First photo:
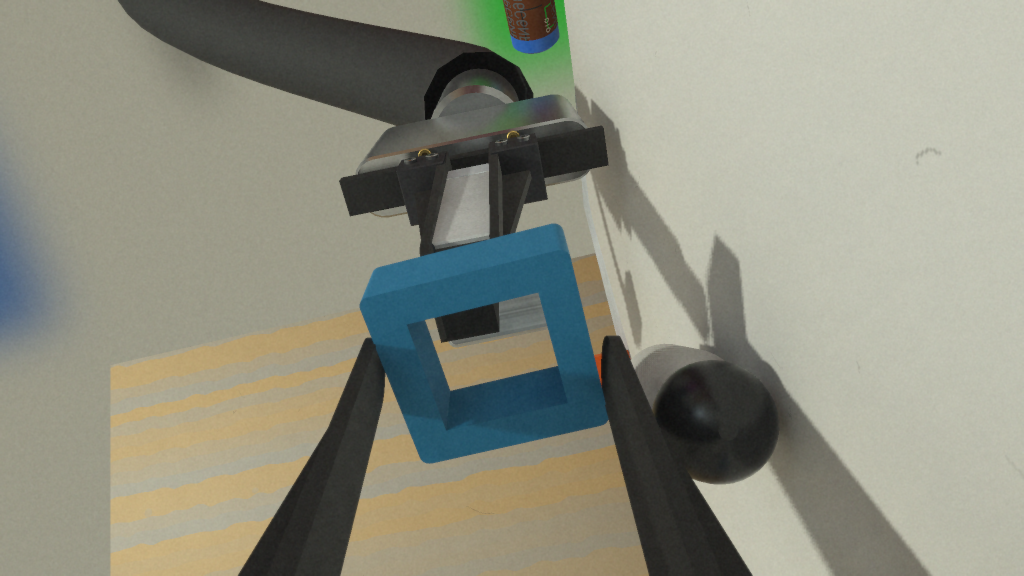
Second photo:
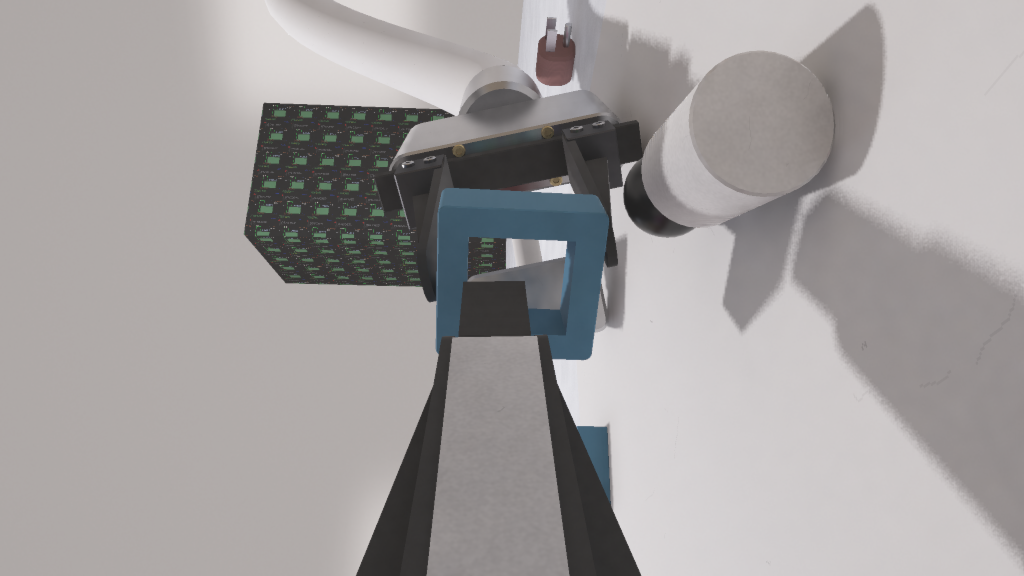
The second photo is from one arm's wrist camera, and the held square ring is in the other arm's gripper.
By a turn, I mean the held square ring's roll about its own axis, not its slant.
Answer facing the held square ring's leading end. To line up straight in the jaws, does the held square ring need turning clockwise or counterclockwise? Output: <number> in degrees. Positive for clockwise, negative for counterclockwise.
-14.8

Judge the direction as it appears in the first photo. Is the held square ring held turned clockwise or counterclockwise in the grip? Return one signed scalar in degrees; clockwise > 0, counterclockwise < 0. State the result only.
-14.8

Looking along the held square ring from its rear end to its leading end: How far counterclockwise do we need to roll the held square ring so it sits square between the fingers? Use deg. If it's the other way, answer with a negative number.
-14.8
